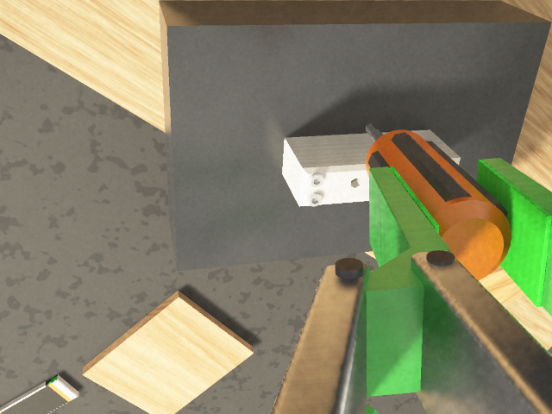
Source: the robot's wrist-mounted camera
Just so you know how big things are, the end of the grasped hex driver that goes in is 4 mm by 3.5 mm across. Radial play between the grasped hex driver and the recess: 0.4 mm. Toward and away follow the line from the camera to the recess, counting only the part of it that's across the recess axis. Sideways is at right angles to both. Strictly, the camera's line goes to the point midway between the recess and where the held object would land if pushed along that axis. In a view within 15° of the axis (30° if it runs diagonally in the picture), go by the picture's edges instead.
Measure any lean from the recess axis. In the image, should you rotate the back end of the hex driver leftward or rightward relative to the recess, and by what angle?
Rightward, 2°
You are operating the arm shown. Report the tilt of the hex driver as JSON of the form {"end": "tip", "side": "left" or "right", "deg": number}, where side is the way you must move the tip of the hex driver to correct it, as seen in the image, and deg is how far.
{"end": "tip", "side": "left", "deg": 2}
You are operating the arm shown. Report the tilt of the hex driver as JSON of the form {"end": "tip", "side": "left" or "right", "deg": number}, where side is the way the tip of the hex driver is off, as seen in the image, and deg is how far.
{"end": "tip", "side": "right", "deg": 2}
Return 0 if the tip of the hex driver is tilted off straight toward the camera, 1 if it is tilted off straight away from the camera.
1
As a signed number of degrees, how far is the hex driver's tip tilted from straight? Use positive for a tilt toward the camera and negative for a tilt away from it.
-14°
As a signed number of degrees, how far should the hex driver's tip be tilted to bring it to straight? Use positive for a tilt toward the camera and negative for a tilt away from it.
+14°
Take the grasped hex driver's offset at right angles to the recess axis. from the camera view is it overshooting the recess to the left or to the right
to the right
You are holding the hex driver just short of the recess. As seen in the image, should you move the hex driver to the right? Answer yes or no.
No
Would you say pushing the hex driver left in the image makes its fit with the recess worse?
No
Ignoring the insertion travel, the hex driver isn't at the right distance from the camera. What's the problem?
It's too close to the camera.
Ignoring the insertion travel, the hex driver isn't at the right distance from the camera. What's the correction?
Move it farther from the camera.
